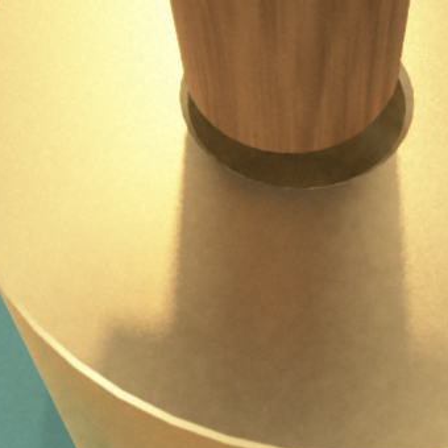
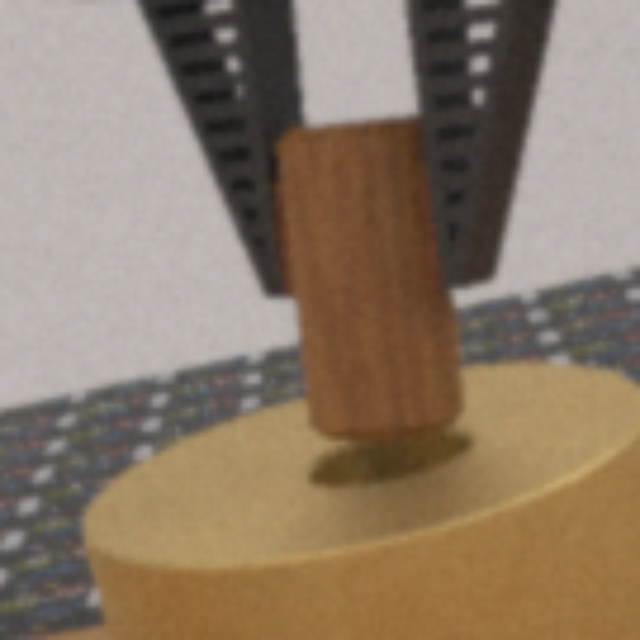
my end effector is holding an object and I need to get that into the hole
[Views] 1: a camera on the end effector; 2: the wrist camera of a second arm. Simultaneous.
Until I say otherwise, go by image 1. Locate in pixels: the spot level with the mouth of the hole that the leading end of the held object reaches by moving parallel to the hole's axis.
(290,96)
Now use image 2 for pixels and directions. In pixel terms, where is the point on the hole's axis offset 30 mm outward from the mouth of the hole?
(344,269)
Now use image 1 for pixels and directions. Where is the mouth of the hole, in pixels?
(297,94)
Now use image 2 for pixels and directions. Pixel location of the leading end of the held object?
(388,429)
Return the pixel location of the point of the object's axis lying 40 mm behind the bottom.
(360,171)
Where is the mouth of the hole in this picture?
(388,455)
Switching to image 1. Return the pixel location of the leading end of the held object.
(291,68)
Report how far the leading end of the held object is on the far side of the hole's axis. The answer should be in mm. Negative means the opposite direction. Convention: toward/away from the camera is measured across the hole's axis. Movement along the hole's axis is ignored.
-0.4
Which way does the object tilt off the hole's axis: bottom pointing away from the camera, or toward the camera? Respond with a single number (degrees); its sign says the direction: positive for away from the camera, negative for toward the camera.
9
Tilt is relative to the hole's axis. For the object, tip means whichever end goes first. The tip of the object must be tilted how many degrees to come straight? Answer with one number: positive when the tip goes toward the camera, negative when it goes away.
+9°
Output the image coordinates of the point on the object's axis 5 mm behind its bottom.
(291,36)
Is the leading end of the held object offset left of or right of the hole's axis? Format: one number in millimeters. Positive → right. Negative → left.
-0.8
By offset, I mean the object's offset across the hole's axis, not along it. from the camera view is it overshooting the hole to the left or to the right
to the left
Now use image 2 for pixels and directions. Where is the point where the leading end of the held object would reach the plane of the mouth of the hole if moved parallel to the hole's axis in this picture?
(394,454)
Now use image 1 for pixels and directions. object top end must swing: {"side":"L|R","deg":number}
{"side":"R","deg":2}
